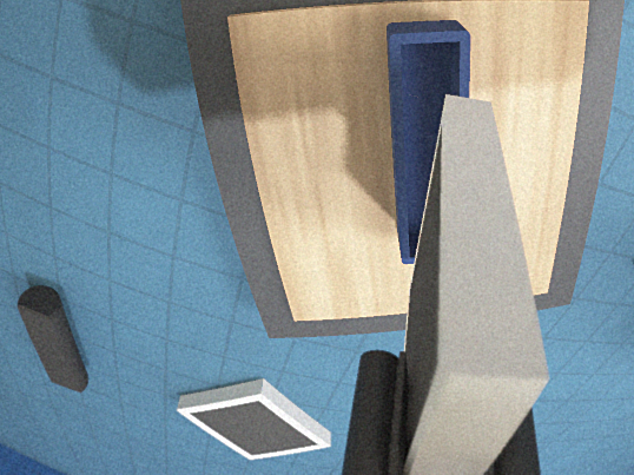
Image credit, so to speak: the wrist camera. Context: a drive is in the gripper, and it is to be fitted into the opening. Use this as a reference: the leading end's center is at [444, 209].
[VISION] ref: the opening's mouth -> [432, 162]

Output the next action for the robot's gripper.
Tilt the drive's rear end 10 deg to the right, pivoting on its leading end. Turn it 10 deg anticlockwise, as seen from its rear end. Move the drive 0.74 cm nearer to the camera. Then guide it straight in.

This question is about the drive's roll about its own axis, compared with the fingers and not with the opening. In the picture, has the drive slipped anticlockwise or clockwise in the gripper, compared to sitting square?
clockwise

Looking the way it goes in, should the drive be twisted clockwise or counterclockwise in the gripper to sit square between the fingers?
It should be twisted counterclockwise in the gripper.

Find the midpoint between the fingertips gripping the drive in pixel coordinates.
[442, 371]

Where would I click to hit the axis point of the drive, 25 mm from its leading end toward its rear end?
[444, 274]

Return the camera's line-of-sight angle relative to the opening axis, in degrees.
31

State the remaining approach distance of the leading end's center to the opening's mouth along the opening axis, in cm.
1.27 cm

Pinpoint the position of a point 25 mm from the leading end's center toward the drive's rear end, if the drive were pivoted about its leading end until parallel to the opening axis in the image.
[464, 272]

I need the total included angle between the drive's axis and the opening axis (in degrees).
10
